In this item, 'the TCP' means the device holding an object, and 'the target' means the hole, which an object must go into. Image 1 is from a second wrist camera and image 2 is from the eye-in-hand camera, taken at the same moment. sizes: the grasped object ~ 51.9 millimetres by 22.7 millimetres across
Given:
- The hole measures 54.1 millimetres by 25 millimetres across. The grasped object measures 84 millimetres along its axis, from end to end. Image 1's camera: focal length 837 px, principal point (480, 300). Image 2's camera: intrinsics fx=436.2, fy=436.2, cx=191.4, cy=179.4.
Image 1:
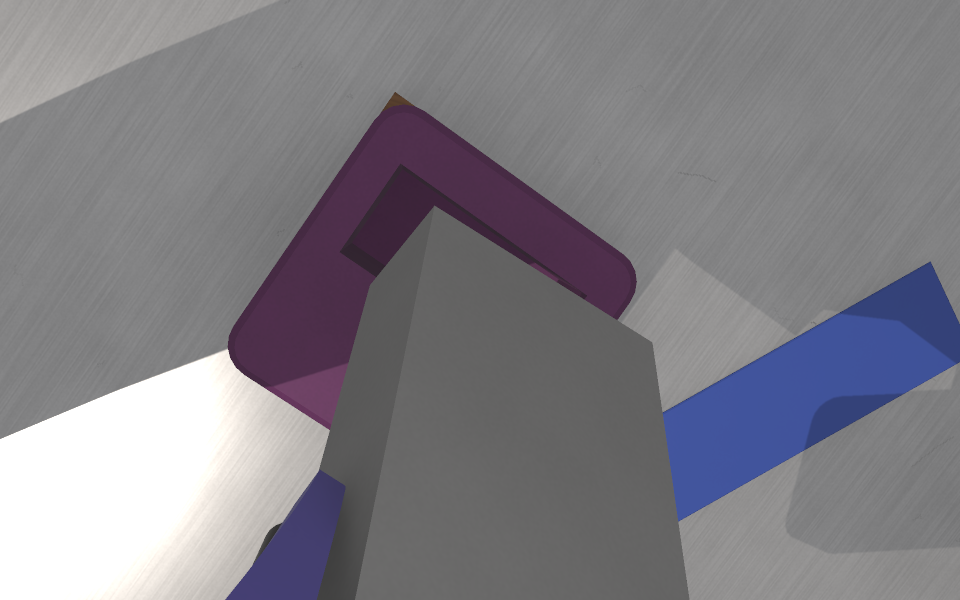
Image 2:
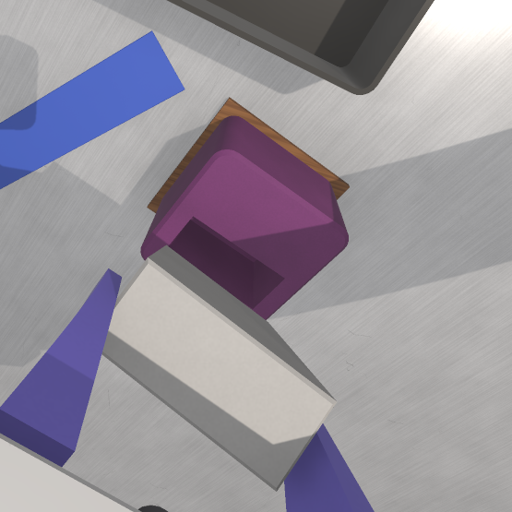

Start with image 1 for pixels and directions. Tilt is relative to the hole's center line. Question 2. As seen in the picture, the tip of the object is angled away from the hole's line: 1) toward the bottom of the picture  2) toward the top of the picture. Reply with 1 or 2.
2

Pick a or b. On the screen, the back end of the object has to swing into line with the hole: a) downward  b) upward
b

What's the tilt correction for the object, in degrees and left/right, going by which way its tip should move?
8° left

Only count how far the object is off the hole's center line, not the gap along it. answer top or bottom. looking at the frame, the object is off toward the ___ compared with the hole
bottom

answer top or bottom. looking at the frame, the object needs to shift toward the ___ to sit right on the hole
top
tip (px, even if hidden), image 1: (513, 311)
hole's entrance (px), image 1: (465, 274)
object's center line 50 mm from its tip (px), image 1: (501, 522)
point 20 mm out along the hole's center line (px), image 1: (471, 282)
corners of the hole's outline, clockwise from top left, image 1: (400, 163), (587, 295), (527, 380), (339, 252)
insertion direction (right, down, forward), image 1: [-0.08, -0.12, 0.99]
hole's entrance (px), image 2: (224, 264)
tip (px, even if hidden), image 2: (200, 305)
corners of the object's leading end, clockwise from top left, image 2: (166, 248), (264, 322), (234, 365), (136, 289)
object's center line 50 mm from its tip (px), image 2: (204, 334)
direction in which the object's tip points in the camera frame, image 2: [-0.01, 0.11, 0.99]
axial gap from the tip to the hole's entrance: 35.1 mm
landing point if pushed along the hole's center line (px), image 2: (209, 256)
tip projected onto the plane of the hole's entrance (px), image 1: (495, 291)
